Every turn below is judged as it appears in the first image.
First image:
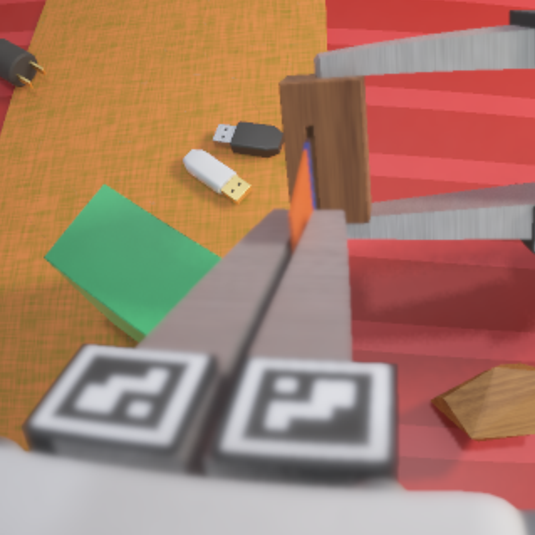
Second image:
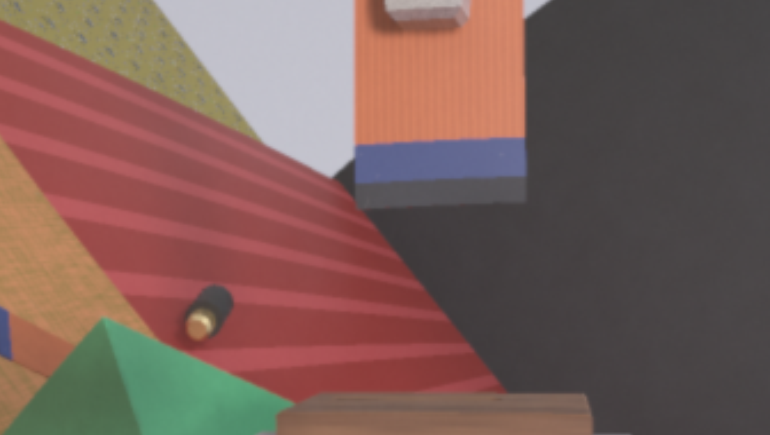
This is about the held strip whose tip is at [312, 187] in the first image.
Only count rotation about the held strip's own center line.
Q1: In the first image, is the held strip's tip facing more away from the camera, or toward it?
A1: Away
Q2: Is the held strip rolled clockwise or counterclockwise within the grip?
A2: Counterclockwise
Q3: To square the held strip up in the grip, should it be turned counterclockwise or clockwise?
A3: Clockwise
